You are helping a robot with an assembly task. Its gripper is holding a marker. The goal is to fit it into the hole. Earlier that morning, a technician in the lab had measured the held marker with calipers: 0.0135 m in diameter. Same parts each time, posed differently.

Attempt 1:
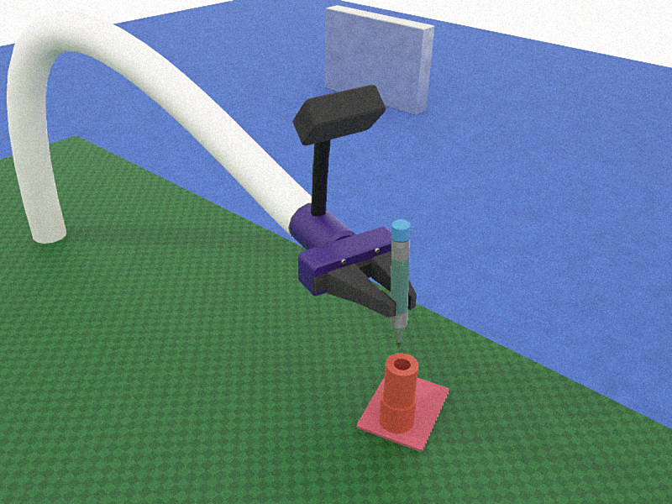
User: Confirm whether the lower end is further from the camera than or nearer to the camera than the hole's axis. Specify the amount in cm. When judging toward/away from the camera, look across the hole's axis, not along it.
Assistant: nearer, 0.69 cm

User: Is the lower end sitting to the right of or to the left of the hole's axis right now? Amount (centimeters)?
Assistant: left, 0.45 cm

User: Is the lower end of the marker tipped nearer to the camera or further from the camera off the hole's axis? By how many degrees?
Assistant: further, 3 deg
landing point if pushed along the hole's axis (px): (396, 369)
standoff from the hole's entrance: 2.50 cm

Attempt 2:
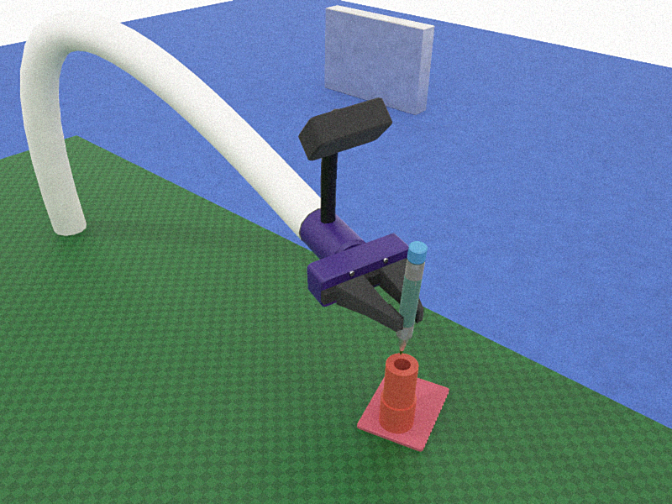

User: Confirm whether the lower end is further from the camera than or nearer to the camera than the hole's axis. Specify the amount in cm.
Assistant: nearer, 0.31 cm

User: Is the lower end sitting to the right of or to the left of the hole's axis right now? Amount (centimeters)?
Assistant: left, 0.21 cm

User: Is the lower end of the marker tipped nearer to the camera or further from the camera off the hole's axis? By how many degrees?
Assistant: further, 9 deg
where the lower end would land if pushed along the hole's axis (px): (399, 366)
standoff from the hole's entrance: 1.38 cm

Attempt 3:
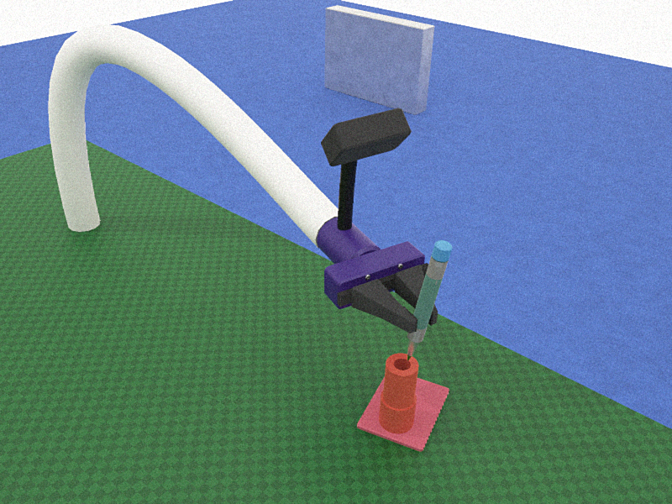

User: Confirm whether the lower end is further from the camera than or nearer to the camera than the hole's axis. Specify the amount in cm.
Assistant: further, 0.38 cm

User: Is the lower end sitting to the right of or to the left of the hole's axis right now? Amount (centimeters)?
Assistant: right, 0.46 cm

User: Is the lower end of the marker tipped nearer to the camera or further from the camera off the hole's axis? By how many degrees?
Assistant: 0 deg
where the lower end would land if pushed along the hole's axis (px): (407, 362)
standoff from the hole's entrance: 0.23 cm

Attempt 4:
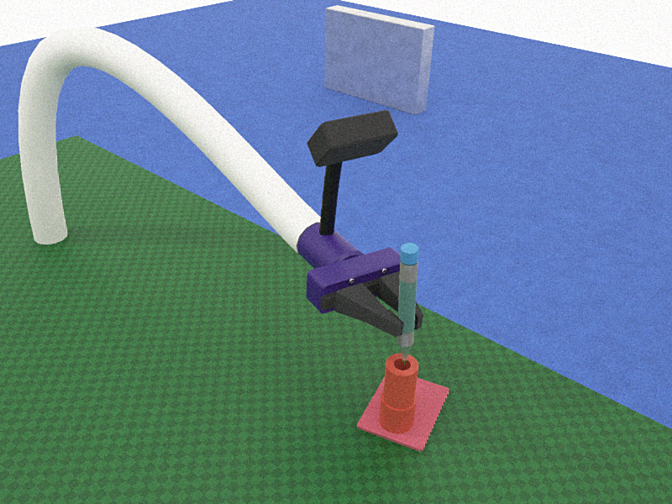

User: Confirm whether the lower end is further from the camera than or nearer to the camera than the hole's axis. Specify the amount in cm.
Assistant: nearer, 0.47 cm

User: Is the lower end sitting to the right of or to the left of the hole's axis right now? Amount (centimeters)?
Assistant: right, 0.17 cm

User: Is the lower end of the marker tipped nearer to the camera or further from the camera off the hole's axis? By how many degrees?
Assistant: further, 3 deg
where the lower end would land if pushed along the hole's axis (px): (403, 368)
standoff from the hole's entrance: 0.42 cm

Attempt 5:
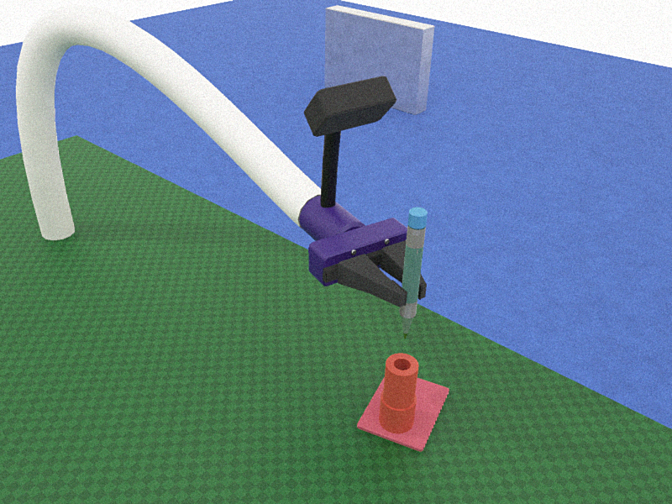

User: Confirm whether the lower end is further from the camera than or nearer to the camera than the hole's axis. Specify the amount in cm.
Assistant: 0.00 cm

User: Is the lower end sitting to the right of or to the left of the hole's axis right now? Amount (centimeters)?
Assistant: 0.00 cm

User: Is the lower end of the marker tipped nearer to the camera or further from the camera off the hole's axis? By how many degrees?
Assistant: 0 deg
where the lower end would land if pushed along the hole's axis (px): (402, 364)
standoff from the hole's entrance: 2.93 cm

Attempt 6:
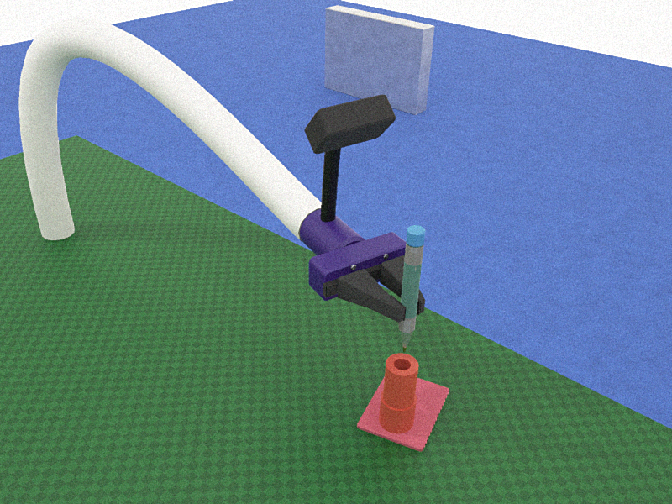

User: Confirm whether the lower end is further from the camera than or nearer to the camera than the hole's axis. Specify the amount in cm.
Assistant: nearer, 0.02 cm

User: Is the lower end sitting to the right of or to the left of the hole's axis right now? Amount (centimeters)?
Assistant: right, 0.06 cm

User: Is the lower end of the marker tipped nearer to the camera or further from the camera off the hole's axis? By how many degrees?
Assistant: 0 deg
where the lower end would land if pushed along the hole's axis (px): (402, 364)
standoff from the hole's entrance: 1.43 cm

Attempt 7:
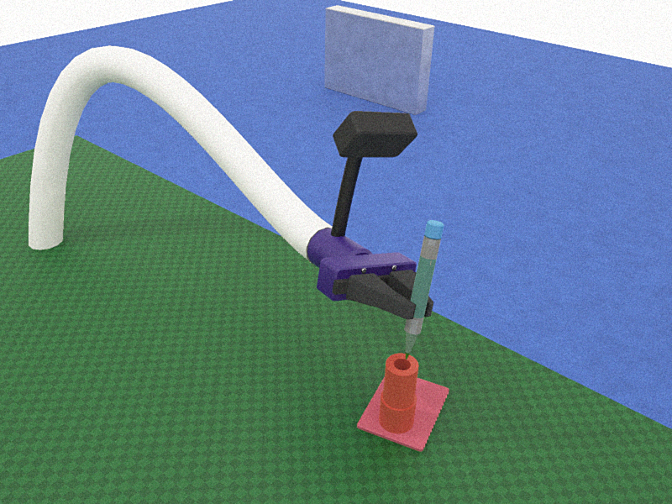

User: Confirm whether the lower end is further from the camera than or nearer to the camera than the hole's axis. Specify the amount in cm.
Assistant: nearer, 0.42 cm

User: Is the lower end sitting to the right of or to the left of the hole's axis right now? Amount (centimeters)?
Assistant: right, 0.30 cm

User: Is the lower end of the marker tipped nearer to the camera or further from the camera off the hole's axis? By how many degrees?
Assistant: nearer, 15 deg
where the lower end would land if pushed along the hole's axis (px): (405, 368)
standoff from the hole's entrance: 1.03 cm

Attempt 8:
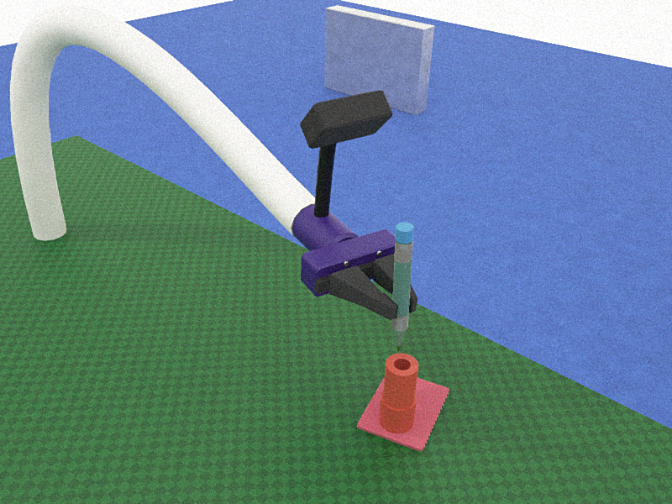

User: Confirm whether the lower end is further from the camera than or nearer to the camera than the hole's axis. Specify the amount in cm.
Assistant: nearer, 0.33 cm

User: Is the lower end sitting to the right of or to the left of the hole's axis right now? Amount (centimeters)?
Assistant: left, 0.43 cm

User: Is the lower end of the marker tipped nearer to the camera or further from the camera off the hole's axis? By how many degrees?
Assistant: 0 deg
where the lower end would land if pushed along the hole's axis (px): (396, 366)
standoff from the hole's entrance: 1.73 cm
